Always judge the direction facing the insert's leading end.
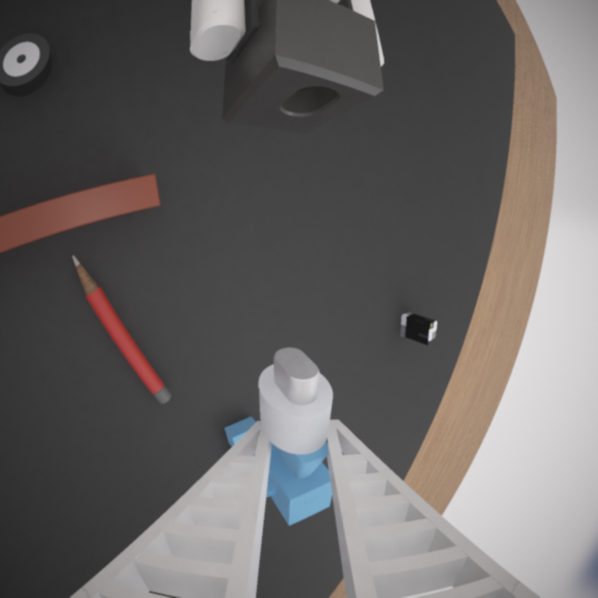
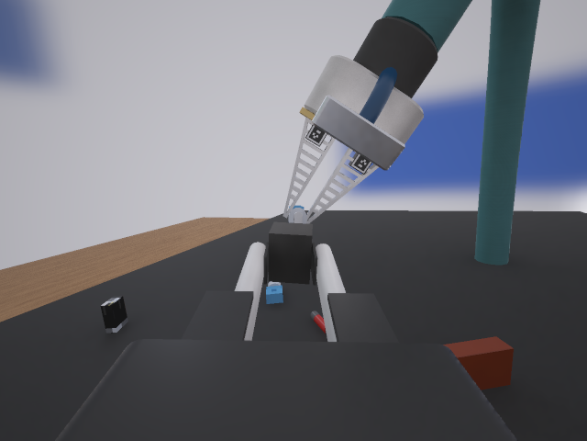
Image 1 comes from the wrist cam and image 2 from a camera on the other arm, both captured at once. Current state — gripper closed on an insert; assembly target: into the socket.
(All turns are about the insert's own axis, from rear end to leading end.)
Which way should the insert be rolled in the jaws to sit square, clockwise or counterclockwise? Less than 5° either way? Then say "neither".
clockwise
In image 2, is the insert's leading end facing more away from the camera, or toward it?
toward
